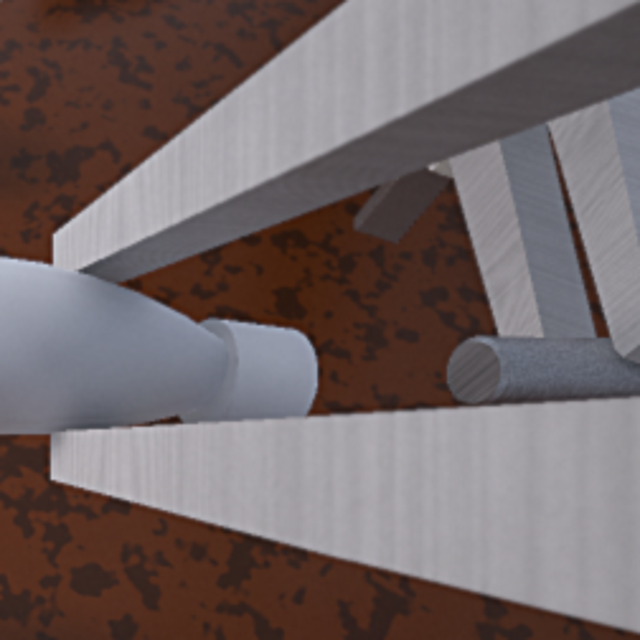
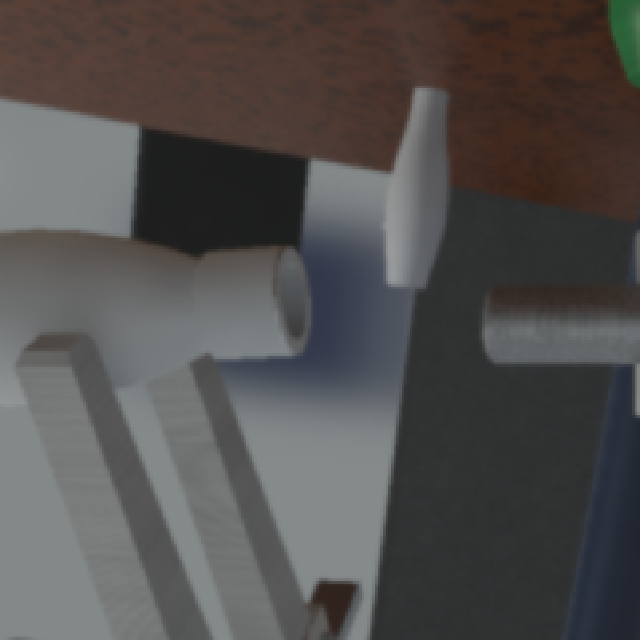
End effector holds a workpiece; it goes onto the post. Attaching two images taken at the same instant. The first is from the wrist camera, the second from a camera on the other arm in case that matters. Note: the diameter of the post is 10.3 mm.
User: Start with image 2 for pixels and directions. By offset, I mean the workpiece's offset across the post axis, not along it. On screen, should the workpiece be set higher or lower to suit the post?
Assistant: lower

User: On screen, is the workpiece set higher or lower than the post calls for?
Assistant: higher

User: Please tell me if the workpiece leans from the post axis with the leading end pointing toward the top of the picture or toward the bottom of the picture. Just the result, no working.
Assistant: up

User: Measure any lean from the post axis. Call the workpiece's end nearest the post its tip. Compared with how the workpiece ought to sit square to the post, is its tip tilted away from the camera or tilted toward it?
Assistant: Away from the camera
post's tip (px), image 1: (472, 372)
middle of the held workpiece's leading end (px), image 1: (280, 384)
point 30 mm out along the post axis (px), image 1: (285, 371)
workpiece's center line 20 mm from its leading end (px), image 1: (150, 368)
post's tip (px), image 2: (490, 323)
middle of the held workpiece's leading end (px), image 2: (294, 300)
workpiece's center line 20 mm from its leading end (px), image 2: (165, 309)
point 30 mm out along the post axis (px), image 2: (286, 324)
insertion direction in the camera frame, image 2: [0.96, 0.03, -0.29]
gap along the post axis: 0.0286 m
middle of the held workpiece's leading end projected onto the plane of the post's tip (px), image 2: (490, 298)
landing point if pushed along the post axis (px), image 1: (455, 384)

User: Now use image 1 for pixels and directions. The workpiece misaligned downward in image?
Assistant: Yes

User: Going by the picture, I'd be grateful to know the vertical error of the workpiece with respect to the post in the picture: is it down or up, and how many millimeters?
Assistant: Down, 1.7 mm
